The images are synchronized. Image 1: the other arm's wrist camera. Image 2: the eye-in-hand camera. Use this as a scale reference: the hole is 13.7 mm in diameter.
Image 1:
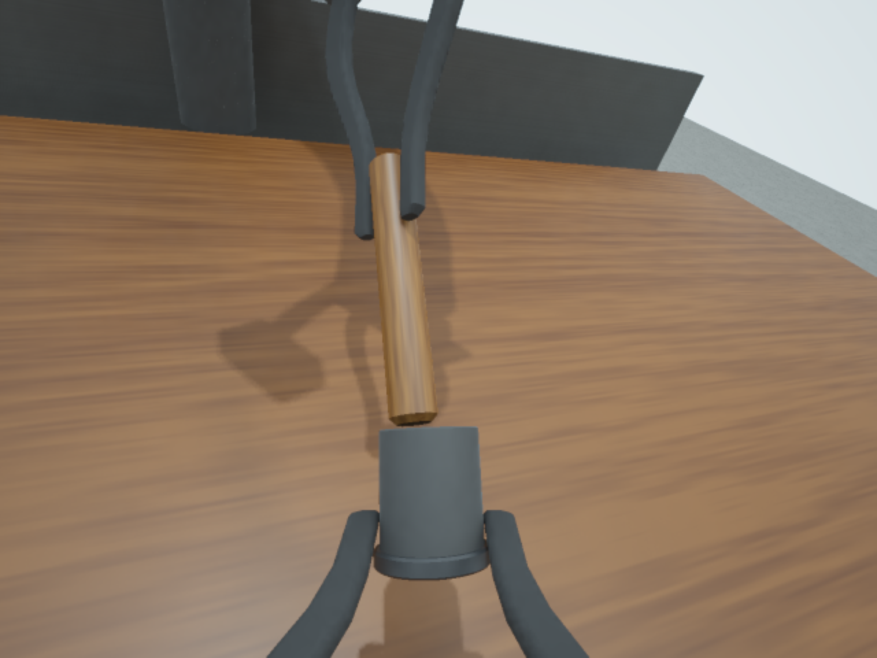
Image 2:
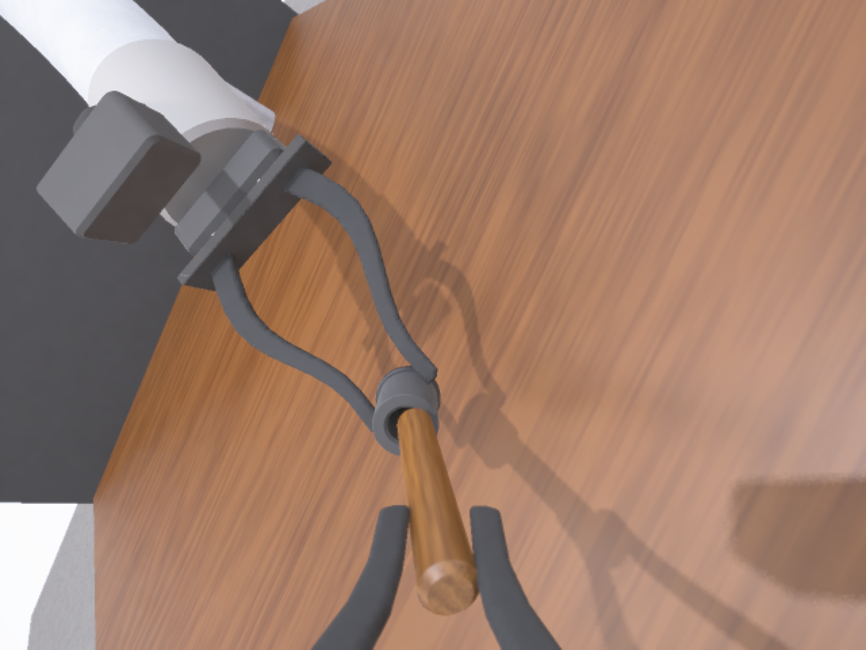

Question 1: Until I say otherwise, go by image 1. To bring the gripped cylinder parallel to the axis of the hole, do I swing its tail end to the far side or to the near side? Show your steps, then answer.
Leading end at (414, 423)
50 mm back along its center line: (397, 248)
If it were straight, that would be at (409, 241)
The difference has a component of 6.1 px to the far side
At about 1.48 px/mm, that's 6.1 / 1.48 = 4.1 mm
Its tail end leans asin(4.1 / 50) = 5° that way, so its leading end points to the near side
Answer: Near side

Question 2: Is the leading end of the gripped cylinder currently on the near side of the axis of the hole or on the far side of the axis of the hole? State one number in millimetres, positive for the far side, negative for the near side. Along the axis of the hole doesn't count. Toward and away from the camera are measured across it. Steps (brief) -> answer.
Image 1: leading end at (414, 423), hole at (428, 428)
Image 2: leading end at (414, 422), hole at (405, 426)
Let g be the gap along the axis, d the offset away from image 1's camera, and s the offset to the right in image 1
s ≈ -3.6 mm
In image 1 it looks 1.2 mm out along the axis: 1.0 g - 0.02 d = 1.2
In image 2 it looks 3.1 mm across the axis (right is positive): 0.81 d - 0.59 s = 3.1
Solving: g = 1.2 mm, d = 1.2 mm
Answer: +1.2
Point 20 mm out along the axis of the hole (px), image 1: (426, 349)
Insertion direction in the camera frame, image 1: [0.04, 0.97, -0.24]
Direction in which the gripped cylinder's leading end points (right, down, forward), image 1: [0.11, 0.94, -0.31]
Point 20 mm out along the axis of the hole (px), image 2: (402, 452)
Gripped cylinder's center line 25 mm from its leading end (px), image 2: (421, 456)
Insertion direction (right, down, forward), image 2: [-0.02, -0.20, 0.98]
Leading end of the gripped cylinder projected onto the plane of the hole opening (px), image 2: (414, 421)
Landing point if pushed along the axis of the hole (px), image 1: (414, 428)
